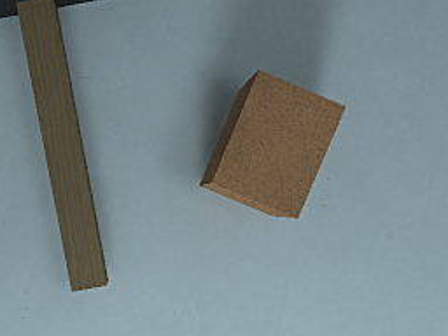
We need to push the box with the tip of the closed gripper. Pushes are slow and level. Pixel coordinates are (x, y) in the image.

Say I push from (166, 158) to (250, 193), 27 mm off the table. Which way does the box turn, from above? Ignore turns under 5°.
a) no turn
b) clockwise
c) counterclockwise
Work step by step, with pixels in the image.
In the image, it goes mostly right.
The center of mass is at (266, 149).
The push's line passes below the center of mass.
Pushing right, below the center of mass, turns it counterclockwise.
Answer: c
